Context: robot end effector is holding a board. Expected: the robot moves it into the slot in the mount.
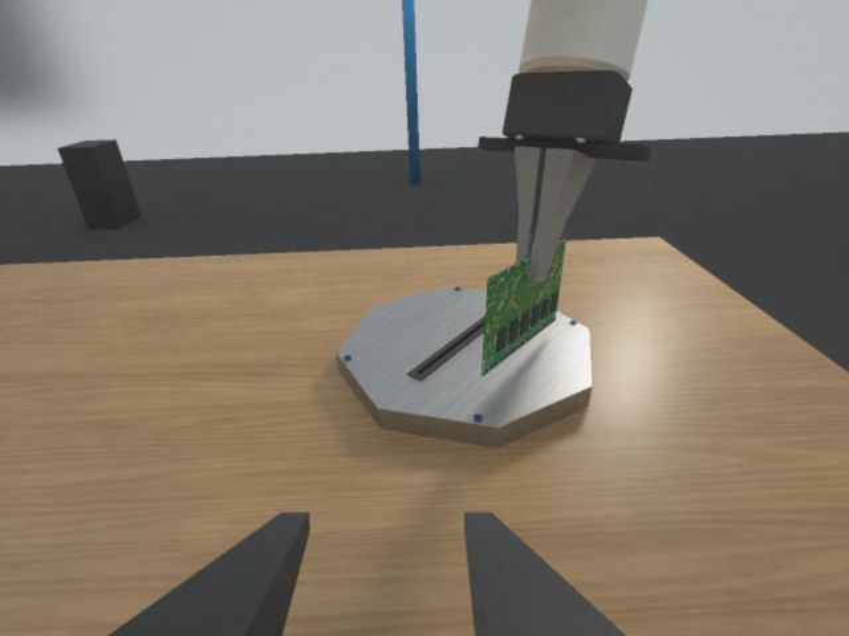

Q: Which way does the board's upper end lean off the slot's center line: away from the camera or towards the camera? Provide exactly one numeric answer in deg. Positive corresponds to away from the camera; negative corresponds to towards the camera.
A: +5
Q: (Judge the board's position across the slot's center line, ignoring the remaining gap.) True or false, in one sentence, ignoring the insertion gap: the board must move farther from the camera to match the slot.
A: True, it must move farther from the camera.
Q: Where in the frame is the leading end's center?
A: x=522, y=345
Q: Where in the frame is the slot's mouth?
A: x=462, y=340
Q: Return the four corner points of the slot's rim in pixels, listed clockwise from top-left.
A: x=417, y=371, x=495, y=312, x=499, y=313, x=421, y=373
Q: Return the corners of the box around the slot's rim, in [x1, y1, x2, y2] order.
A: [417, 312, 499, 373]
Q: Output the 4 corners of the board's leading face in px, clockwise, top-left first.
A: x=483, y=373, x=551, y=321, x=554, y=322, x=485, y=374
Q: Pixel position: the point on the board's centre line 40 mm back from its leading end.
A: x=528, y=284
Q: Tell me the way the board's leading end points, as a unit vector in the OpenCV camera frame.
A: [0.00, 0.91, 0.42]
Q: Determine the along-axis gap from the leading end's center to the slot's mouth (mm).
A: 10.9 mm
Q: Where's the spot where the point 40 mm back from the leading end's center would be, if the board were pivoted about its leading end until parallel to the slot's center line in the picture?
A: x=527, y=286
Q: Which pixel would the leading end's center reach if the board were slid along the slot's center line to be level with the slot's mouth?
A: x=521, y=359
